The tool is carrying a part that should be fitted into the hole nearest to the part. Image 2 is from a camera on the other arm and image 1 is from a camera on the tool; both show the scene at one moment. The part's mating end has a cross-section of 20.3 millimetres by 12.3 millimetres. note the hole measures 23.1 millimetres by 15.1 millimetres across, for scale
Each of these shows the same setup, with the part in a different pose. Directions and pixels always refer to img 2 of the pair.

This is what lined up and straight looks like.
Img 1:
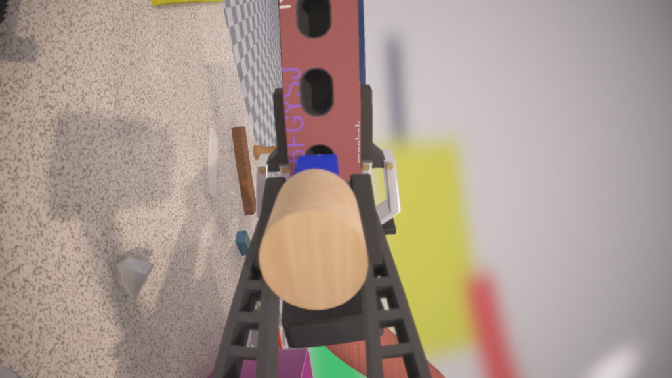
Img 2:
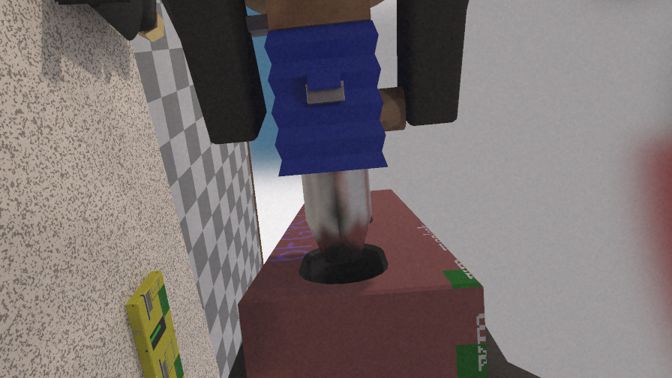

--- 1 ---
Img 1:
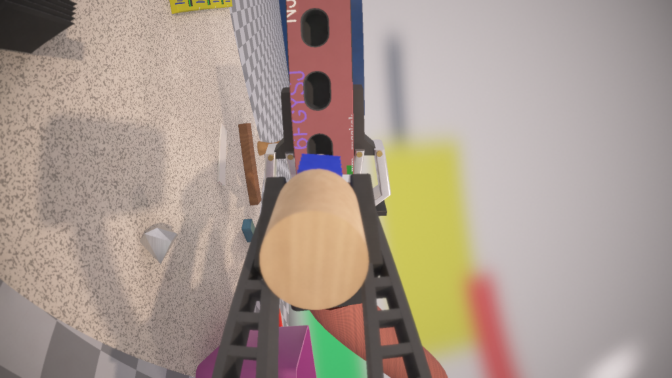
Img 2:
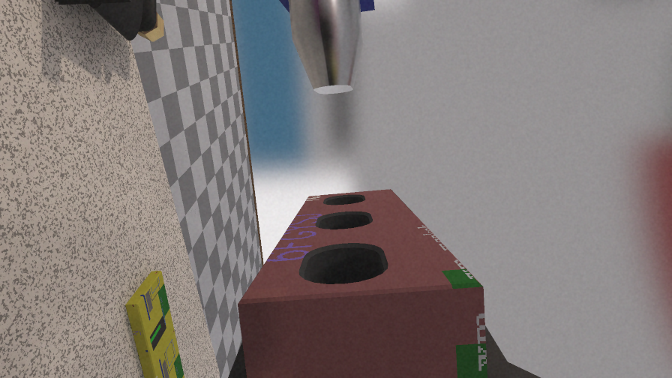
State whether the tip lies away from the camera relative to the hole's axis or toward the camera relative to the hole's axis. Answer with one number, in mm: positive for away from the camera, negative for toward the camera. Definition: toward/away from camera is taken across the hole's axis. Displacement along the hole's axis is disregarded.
2

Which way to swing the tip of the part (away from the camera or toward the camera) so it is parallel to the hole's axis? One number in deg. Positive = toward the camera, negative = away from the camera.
0

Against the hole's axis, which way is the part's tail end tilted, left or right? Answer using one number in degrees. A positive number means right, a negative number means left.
0

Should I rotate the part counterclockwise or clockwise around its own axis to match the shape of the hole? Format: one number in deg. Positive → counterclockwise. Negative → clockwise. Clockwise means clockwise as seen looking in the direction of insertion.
6
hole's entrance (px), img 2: [343, 260]
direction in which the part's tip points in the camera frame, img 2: [0.09, 0.99, 0.12]

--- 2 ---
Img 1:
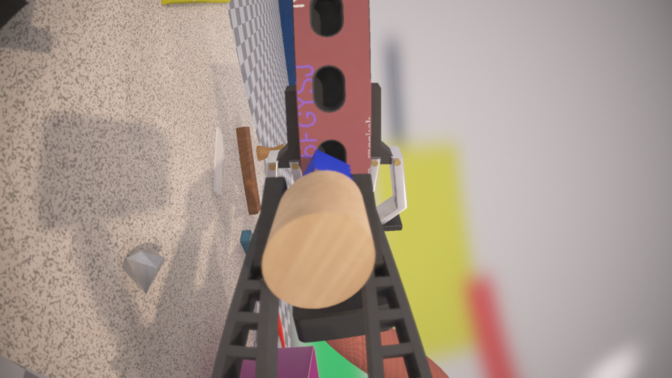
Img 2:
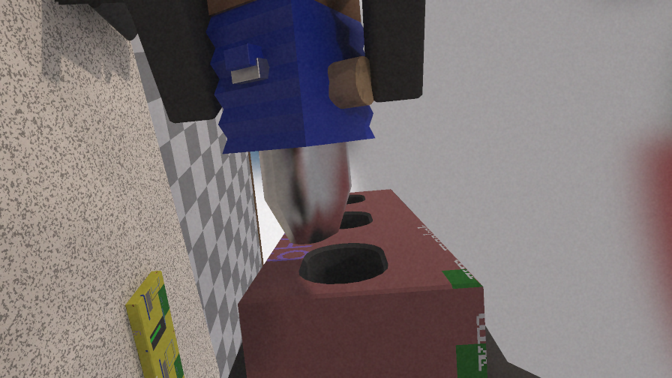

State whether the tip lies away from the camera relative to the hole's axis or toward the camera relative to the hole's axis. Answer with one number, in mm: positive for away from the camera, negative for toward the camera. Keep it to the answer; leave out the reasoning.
-1

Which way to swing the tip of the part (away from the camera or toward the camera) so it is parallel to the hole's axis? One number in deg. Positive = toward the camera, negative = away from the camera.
1

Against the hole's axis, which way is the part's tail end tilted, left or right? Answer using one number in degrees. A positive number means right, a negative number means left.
0

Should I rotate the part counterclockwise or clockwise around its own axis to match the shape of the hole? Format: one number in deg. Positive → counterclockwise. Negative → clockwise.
28
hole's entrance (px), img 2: [343, 260]
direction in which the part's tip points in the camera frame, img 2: [0.10, 0.99, 0.13]
